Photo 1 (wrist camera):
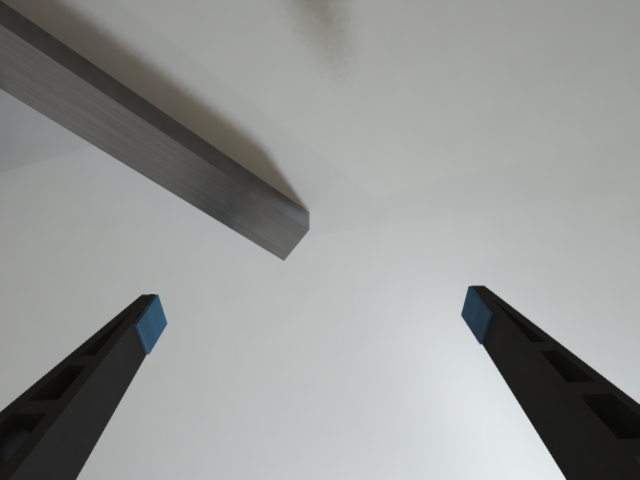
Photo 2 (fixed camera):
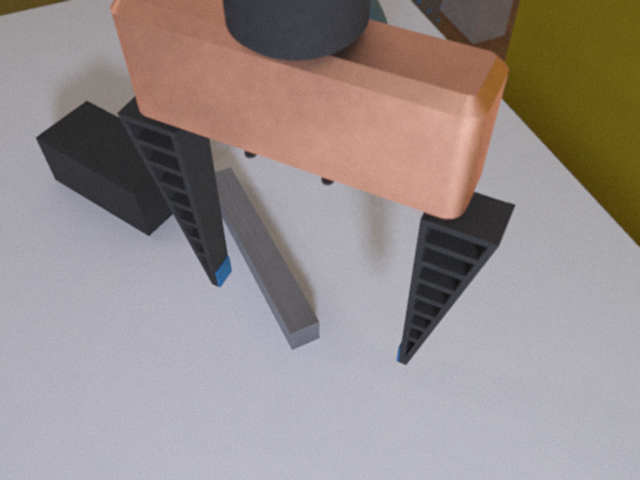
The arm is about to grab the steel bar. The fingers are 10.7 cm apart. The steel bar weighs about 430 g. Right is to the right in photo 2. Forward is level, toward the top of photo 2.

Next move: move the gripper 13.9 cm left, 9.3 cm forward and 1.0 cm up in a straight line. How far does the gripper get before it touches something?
All the way
